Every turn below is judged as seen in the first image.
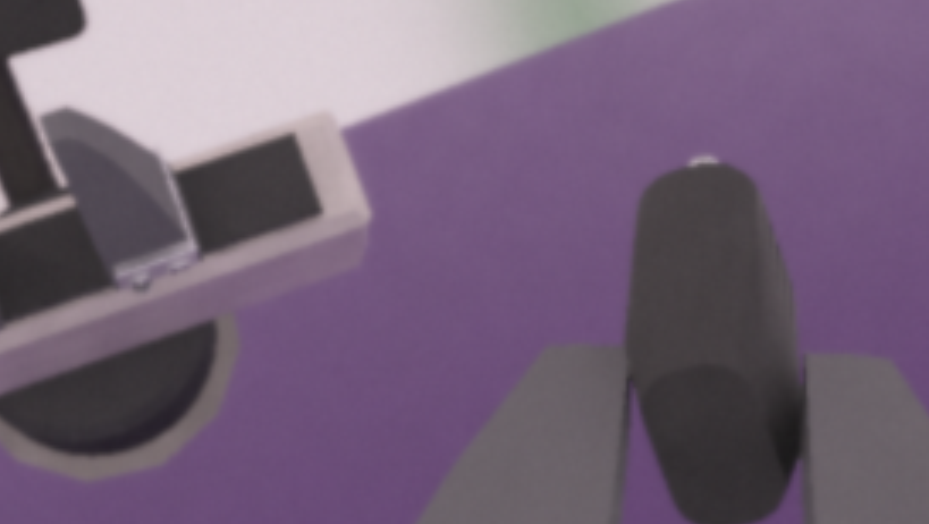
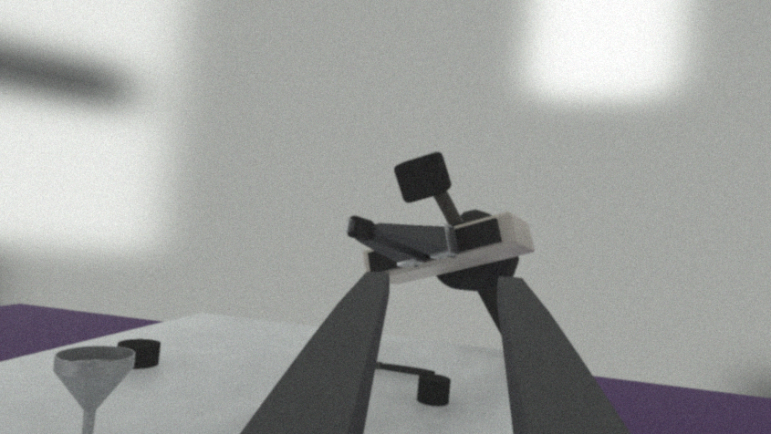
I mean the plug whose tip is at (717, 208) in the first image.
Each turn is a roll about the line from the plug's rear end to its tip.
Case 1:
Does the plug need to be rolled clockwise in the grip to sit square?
Yes
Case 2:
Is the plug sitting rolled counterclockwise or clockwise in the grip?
Counterclockwise
